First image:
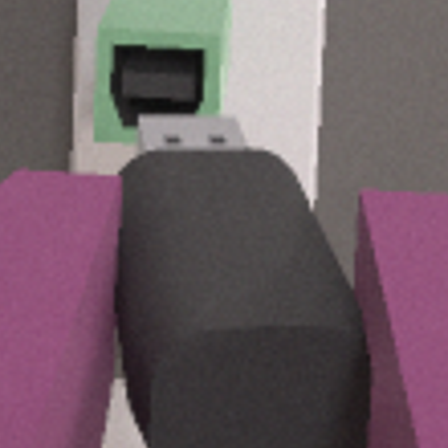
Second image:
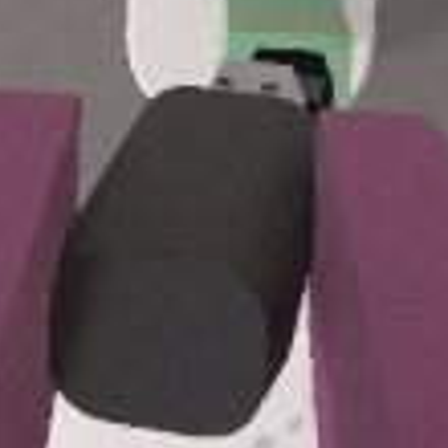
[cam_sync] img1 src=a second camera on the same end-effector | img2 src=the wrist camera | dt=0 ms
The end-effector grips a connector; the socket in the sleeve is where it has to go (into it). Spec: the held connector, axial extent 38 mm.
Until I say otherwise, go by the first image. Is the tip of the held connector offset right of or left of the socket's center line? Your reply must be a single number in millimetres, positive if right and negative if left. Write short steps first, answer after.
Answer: Tip at [184, 158], socket at [157, 88]
Gap along the axis ≈ 9.8 mm
Pushed straight in, it lands at [193, 118]
Its miss has a component of 41.9 px right
Scale that way ≈ 11.31 px/mm
Offset = 41.9 / 11.31 = 3.7 mm
=> 3.7

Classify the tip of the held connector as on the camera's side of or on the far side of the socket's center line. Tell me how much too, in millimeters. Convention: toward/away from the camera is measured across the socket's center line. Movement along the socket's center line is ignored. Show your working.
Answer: The first image: tip at [184, 158], socket at [157, 88]
The second image: tip at [255, 104], socket at [287, 90]
Let g be the gap along the axis, d the offset away from the first image's camera, and s the offset to the right in the first image
s ≈ 3.7 mm
In the first image it looks 4.7 mm out along the axis: 0.32 g + 0.95 d - 0.04 s = 4.7
In the second image it looks 0.7 mm out along the axis: 0.37 g - 0.85 d - 0.37 s = 0.7
Solving: g = 9.8 mm, d = 1.8 mm
=> Far side, 1.8 mm
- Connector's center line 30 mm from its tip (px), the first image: [241, 342]
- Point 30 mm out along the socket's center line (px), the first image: [115, 228]
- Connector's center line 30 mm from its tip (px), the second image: [182, 279]
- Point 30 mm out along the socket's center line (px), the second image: [314, 256]
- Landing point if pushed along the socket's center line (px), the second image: [251, 61]

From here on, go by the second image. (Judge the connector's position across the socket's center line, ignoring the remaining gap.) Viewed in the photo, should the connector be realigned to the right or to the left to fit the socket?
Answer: Right

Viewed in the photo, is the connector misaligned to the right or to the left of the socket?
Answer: Left

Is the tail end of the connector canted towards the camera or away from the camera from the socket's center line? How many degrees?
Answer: Towards, 3 degrees
